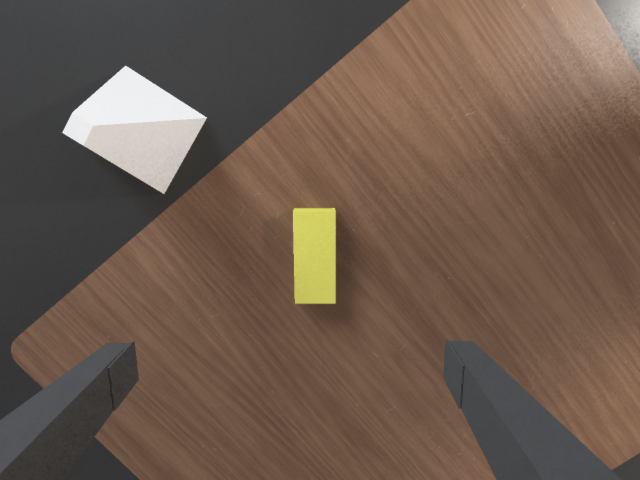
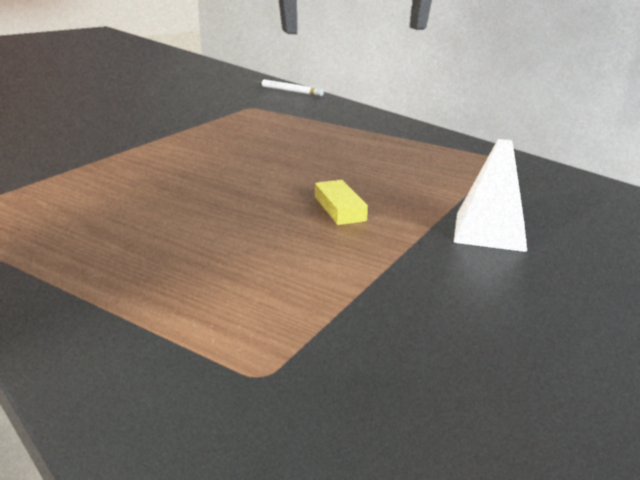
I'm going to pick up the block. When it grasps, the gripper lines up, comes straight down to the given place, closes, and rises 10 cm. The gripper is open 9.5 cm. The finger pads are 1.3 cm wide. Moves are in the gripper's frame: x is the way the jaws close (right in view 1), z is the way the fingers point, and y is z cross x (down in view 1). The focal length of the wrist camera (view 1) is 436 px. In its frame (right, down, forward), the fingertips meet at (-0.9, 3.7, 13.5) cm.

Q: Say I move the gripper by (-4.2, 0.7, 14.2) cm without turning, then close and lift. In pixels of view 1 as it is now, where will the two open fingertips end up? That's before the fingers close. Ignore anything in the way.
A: (163, 260) and (314, 259)

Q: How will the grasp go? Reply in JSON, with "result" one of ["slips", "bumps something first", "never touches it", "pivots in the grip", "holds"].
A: {"result": "bumps something first"}

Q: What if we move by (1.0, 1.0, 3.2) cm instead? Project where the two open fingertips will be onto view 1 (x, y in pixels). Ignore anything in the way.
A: (198, 343) and (445, 341)

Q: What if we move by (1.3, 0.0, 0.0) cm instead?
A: (177, 360) and (485, 358)
